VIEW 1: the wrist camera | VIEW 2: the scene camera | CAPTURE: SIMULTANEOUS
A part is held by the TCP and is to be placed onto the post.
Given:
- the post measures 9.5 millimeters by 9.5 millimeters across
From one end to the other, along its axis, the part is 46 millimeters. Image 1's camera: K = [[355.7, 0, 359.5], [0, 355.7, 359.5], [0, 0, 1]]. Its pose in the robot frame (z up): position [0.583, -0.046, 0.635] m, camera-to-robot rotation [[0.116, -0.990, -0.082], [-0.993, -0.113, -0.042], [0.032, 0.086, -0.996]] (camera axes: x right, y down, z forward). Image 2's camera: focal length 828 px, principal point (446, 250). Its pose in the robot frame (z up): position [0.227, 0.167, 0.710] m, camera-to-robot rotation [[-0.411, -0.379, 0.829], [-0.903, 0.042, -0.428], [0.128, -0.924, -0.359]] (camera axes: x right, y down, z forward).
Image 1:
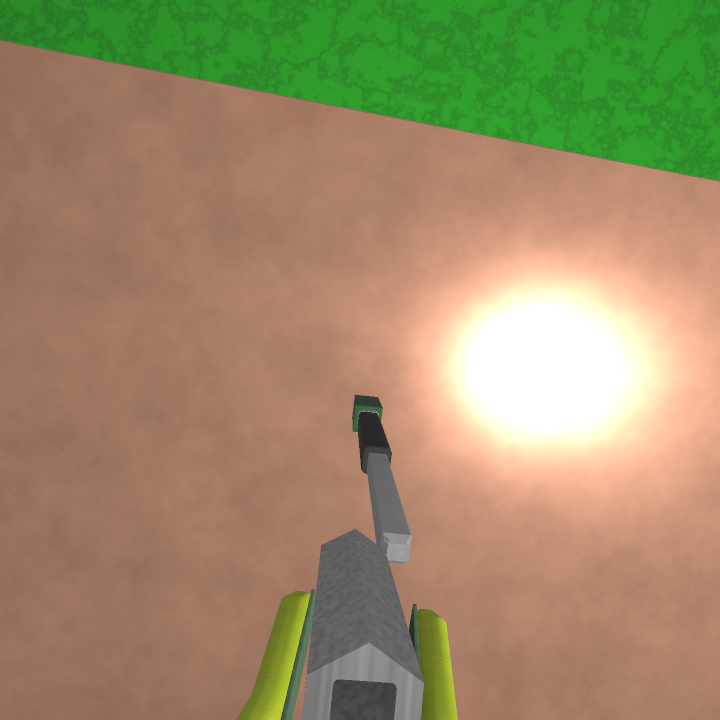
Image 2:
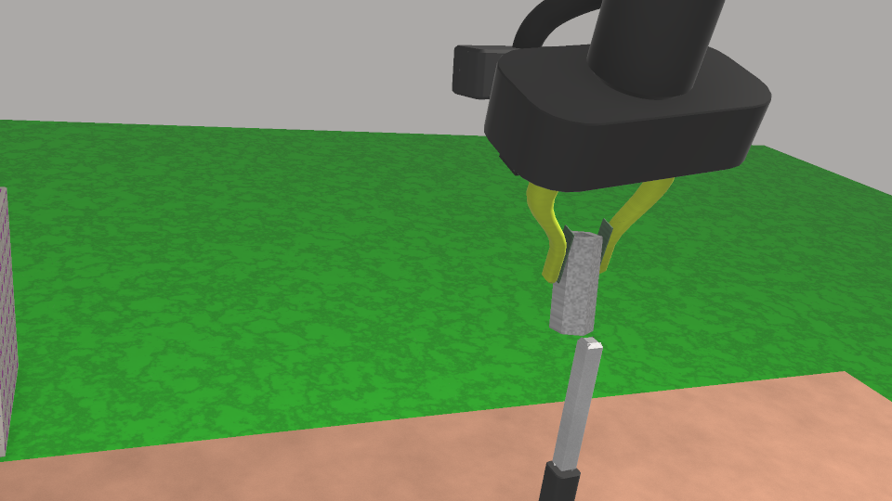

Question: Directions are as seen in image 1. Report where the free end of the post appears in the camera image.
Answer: (395, 552)
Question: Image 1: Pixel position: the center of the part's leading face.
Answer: (351, 566)
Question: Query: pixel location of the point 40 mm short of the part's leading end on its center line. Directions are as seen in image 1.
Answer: (359, 682)
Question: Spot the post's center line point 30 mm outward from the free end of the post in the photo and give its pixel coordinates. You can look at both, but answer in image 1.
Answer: (414, 637)
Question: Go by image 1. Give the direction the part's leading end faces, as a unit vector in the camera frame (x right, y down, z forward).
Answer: [-0.06, 0.09, 0.99]
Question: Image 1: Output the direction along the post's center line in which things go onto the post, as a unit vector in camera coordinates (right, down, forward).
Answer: [-0.03, -0.09, 1.00]
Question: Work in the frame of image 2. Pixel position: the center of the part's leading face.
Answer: (571, 329)
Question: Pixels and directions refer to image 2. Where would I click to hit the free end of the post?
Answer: (591, 340)
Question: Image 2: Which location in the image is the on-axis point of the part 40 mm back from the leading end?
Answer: (579, 247)
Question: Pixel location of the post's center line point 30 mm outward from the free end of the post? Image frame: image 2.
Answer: (603, 284)
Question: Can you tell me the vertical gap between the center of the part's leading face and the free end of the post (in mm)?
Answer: 7.5 mm
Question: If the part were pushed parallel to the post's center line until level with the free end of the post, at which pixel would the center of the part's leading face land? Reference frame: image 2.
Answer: (568, 343)
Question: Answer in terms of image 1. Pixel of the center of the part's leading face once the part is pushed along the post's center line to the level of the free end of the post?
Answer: (351, 550)
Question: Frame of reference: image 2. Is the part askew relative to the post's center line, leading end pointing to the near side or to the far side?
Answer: near side
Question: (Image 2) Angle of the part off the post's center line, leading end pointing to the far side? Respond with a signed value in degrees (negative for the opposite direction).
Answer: -8
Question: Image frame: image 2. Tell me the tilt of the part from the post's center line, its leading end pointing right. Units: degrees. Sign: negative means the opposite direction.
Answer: 6
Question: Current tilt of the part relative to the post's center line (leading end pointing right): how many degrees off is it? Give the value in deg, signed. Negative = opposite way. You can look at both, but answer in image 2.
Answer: 6
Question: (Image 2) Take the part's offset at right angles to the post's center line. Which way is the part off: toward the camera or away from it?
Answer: Toward the camera, 9.0 mm.
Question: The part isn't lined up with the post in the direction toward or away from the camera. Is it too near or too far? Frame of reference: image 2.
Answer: Too near
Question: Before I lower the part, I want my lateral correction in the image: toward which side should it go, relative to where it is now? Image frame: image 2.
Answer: The right.
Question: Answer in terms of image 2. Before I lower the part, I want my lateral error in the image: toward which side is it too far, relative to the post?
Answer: The left.
